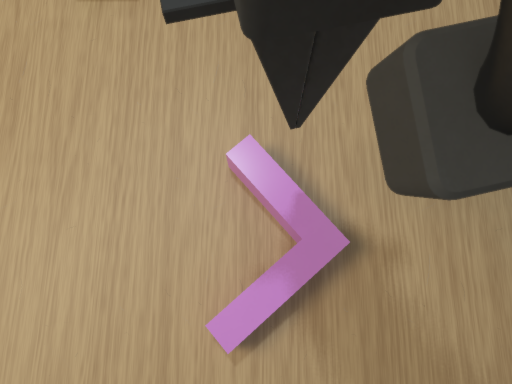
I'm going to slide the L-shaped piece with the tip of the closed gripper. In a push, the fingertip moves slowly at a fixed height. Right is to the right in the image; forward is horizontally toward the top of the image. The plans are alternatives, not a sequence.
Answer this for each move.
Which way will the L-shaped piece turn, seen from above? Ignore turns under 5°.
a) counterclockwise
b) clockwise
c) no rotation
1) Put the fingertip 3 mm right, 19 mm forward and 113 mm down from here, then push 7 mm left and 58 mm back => a
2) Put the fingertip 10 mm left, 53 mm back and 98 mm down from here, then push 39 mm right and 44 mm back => c
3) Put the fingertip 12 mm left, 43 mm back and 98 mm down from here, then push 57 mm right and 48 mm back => b
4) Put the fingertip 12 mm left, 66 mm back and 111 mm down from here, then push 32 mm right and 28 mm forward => c
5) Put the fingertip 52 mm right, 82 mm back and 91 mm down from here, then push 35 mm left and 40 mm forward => a
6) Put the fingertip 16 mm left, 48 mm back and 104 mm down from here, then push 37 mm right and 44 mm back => c
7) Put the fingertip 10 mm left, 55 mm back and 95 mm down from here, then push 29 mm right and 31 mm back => c
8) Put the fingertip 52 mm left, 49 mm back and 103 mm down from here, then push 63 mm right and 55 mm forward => b
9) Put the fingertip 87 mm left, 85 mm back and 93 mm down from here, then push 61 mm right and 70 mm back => a
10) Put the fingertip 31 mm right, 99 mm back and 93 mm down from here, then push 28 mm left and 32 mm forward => c
